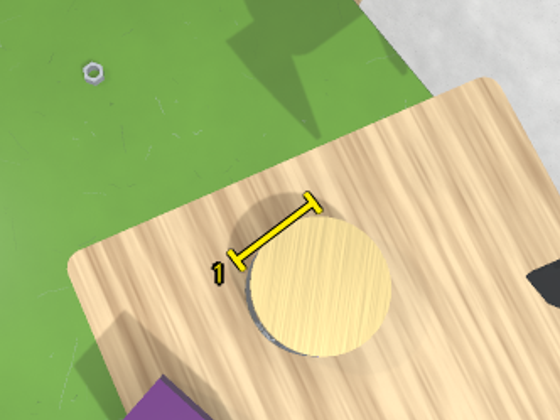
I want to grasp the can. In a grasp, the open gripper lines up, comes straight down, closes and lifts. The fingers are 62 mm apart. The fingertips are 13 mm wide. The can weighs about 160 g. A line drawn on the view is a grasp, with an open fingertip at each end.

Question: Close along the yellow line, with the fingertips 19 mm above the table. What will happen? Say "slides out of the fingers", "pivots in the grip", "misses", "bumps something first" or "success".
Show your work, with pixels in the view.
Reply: Open fingertips: [236, 260] and [312, 202]
Way in: clear.
The fingers overlap it by 16 mm from their tips.
They meet a corner or a slope.
That's too steep for friction to hold.
Answer: slides out of the fingers
